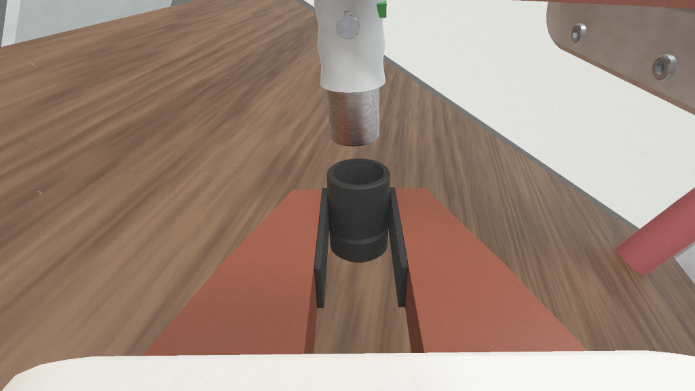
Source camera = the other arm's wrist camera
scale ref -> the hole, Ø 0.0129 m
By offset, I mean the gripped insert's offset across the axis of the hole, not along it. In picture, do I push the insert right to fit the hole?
Yes

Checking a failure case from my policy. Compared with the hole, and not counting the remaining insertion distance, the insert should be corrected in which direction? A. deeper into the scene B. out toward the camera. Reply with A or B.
B

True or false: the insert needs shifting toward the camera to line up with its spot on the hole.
True
